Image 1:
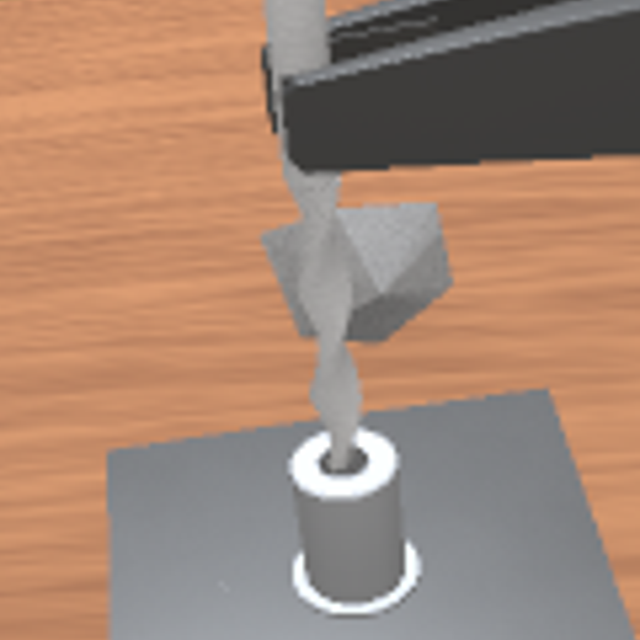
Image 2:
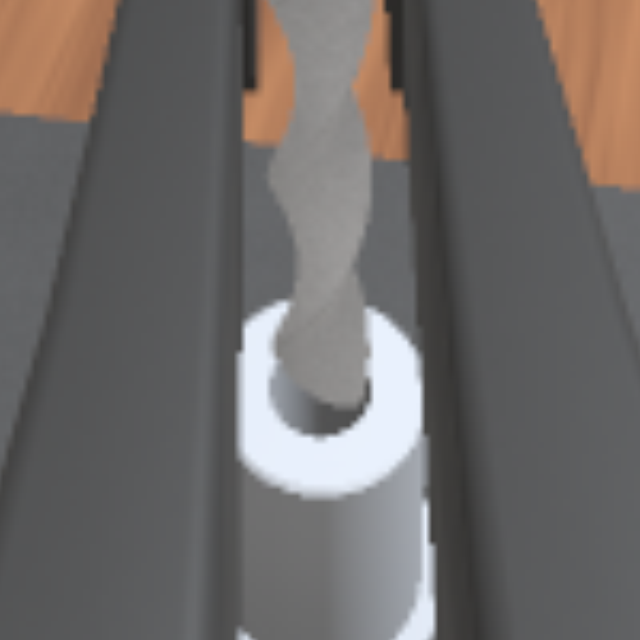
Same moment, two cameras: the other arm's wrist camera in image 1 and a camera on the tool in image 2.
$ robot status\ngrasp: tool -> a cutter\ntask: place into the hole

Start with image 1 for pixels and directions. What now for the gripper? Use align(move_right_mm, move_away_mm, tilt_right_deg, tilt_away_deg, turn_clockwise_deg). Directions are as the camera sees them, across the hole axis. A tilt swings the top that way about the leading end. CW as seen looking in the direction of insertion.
align(0.1, 0.0, 0, 0, 0)
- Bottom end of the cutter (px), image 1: (342, 454)
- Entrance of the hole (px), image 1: (343, 461)
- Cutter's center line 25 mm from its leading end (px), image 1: (327, 317)
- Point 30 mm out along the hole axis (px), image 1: (325, 295)
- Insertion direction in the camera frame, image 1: [0.04, 0.70, 0.71]
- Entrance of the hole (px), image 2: (320, 388)
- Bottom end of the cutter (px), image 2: (320, 375)
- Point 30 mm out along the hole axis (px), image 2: (318, 111)
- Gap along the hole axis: 1.3 mm
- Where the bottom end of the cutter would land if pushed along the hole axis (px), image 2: (320, 386)
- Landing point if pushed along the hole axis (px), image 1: (343, 461)
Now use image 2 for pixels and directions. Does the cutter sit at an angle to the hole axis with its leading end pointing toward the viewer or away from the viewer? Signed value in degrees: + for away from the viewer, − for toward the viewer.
0
